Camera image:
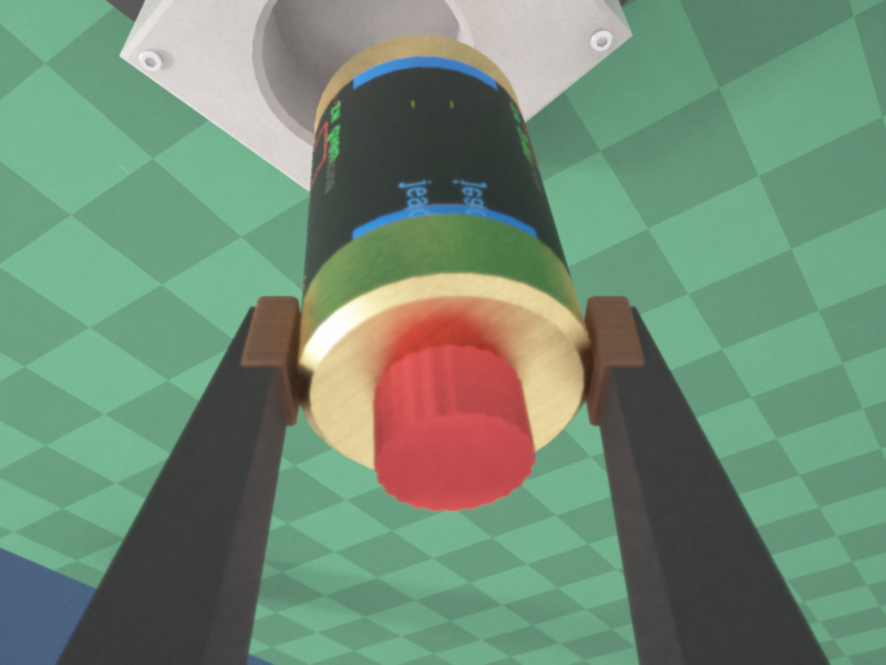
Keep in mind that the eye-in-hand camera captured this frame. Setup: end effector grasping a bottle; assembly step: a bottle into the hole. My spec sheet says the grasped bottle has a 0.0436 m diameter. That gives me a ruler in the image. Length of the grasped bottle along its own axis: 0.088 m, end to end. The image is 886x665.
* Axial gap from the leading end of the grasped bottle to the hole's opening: 26.6 mm
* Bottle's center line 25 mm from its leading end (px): (426, 198)
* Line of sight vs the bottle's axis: 30 degrees
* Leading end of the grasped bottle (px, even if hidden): (418, 130)
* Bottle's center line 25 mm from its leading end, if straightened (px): (420, 204)
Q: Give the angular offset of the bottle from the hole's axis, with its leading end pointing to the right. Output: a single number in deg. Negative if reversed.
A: -2
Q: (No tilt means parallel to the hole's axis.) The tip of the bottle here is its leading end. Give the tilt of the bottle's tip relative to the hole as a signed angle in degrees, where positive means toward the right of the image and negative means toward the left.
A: -2°
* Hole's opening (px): (364, 67)
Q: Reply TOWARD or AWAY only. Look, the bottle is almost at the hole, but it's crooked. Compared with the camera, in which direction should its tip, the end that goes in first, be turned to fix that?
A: TOWARD
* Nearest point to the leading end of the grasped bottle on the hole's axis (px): (361, 131)
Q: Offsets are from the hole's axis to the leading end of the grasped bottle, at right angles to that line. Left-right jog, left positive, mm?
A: 12.1 mm
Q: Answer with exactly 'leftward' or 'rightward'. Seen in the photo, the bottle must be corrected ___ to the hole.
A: leftward
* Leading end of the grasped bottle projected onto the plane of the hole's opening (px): (416, 66)
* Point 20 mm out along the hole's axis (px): (362, 114)
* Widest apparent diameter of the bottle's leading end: 186 px
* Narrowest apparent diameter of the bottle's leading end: 166 px
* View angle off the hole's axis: 29 degrees
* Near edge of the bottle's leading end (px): (422, 40)
